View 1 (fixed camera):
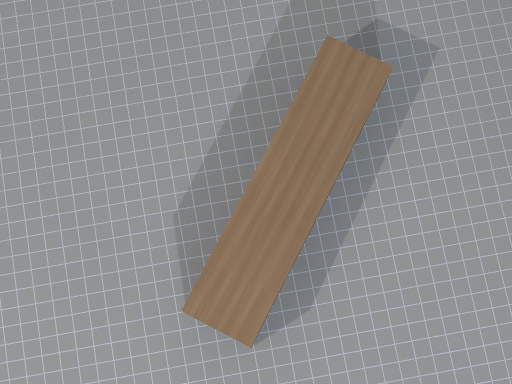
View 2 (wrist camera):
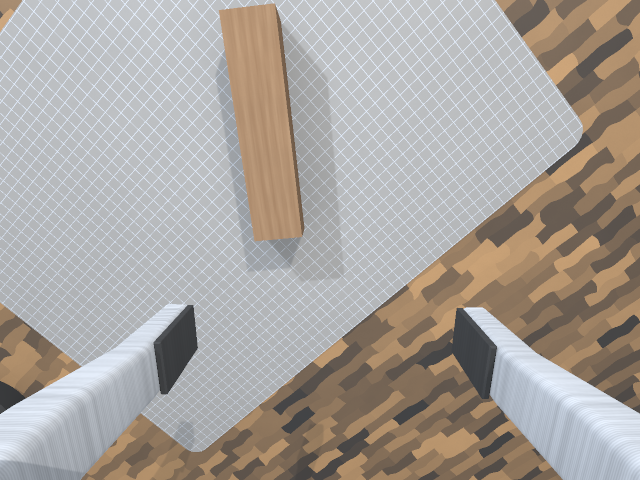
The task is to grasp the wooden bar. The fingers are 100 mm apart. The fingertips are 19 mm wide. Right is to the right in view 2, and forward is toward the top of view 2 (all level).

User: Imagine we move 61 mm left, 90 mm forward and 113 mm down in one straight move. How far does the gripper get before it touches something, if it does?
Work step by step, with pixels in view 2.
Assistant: Path of the gripper's tip: (324, 328) to (232, 115)
Height above the table: 147 mm to 34 mm
Nothing is in the way.
Answer: All the way

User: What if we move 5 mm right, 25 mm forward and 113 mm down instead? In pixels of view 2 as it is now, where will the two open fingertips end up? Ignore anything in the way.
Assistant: (260, 212) and (402, 213)

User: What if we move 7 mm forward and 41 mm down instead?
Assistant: (226, 272) and (423, 274)

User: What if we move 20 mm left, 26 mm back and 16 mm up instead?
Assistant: (131, 412) and (407, 417)

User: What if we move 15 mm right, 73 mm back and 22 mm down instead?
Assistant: (254, 433) and (451, 437)
